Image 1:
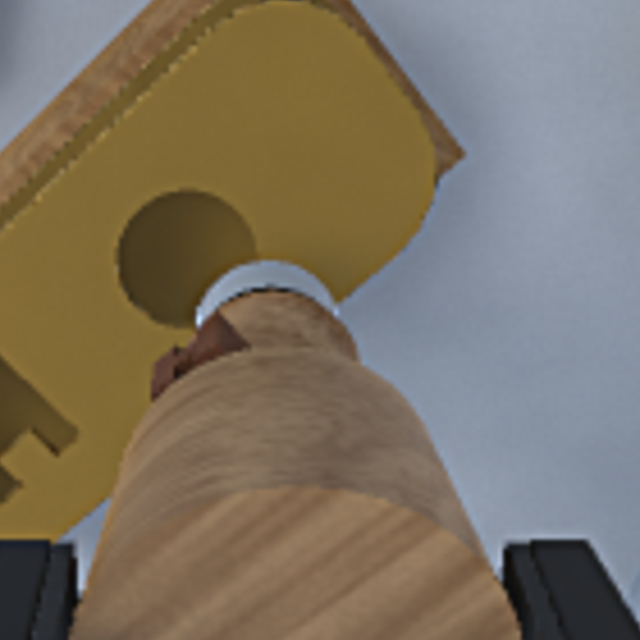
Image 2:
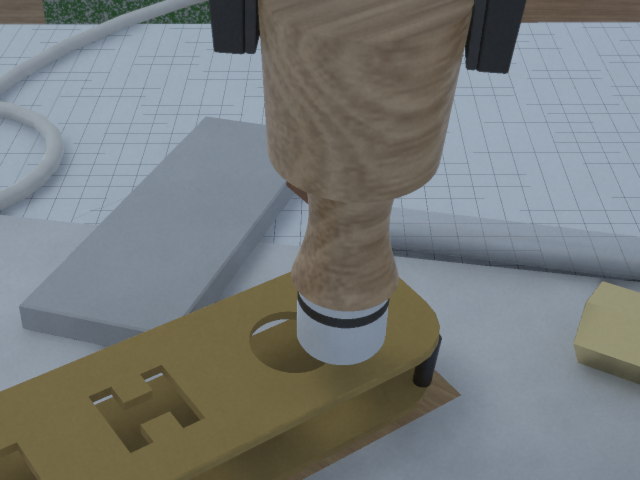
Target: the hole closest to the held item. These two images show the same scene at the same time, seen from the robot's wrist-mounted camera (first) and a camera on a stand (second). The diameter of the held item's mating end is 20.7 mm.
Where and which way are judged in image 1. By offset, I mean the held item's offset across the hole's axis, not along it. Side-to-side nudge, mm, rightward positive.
-10 mm

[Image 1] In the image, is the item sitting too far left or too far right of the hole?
Right

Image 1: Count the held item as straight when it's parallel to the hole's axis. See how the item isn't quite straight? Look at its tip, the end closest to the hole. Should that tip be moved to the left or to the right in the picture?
Left

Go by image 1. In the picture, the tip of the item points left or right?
right

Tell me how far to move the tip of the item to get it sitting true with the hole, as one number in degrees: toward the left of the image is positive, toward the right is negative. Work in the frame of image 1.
4°

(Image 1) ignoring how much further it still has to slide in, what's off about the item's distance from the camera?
it's too far
